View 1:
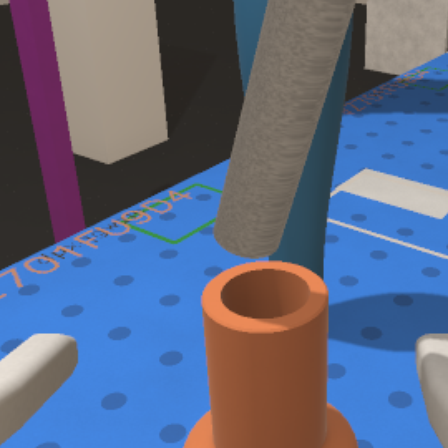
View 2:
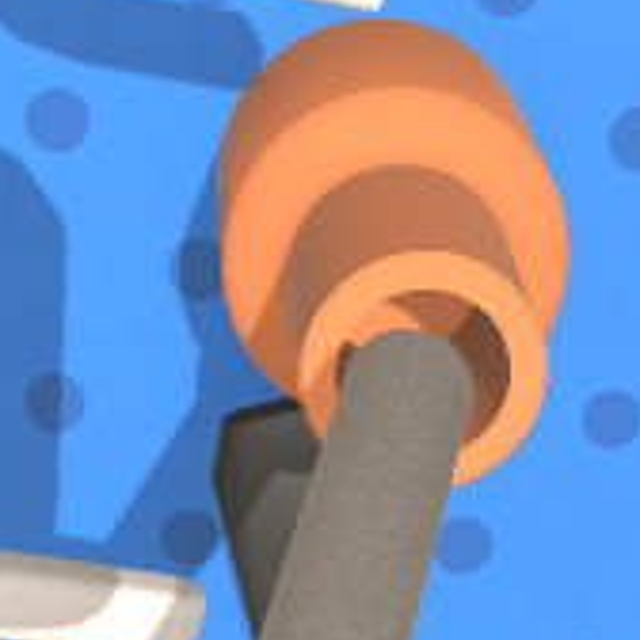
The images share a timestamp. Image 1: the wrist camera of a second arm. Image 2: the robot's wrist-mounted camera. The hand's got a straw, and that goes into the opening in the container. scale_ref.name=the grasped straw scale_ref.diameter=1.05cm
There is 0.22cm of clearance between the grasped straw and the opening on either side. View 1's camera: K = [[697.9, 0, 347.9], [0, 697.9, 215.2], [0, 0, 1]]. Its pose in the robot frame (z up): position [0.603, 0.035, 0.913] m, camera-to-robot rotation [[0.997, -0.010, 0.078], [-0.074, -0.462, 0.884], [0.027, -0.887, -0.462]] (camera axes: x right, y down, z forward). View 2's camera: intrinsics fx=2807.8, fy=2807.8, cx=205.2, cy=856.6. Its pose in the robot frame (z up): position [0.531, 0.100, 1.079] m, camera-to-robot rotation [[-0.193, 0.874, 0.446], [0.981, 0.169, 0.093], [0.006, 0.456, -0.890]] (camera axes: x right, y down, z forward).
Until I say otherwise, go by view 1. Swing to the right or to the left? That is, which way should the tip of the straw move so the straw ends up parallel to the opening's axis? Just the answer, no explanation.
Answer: Right
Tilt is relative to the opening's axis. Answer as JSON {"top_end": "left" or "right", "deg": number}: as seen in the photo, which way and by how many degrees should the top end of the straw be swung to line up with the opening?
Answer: {"top_end": "left", "deg": 14}
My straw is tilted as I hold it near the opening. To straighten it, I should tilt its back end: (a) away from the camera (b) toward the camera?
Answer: a
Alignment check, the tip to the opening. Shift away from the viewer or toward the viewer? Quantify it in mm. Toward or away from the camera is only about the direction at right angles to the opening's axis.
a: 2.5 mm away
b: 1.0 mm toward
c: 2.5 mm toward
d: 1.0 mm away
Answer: a
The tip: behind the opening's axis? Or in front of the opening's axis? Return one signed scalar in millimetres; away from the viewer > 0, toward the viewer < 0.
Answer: -2.5
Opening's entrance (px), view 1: (265,292)
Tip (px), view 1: (246,235)
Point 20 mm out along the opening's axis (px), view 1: (262,184)
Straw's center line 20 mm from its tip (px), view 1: (276,127)
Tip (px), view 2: (409,386)
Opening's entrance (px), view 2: (423,375)
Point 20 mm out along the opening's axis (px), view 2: (442,452)
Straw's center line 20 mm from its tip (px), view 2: (370,519)
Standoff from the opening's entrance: 12.4 mm
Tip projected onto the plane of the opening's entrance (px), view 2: (399,341)
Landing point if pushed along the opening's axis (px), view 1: (249,301)
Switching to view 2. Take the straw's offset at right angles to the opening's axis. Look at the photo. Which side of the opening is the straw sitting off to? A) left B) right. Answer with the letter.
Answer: A
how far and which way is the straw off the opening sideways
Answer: 1.3 mm left
